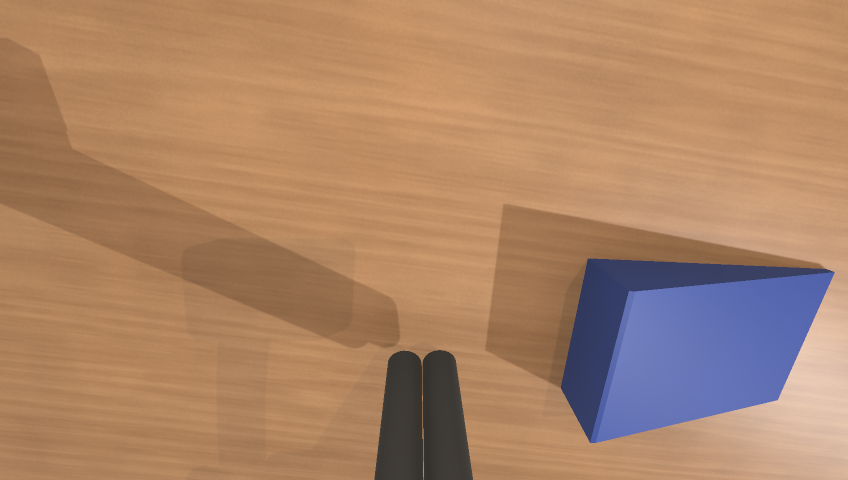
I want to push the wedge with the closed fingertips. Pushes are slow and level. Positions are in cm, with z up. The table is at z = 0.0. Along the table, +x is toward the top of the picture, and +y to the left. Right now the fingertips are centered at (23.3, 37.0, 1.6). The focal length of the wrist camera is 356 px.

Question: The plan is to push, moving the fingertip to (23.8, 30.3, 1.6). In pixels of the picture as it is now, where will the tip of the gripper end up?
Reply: (613, 362)

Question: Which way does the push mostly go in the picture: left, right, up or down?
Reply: right

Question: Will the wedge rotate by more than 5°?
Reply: No

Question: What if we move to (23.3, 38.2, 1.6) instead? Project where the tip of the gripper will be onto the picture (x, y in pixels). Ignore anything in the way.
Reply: (388, 375)

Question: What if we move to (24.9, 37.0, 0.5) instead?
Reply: (421, 318)

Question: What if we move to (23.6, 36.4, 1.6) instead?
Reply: (439, 369)
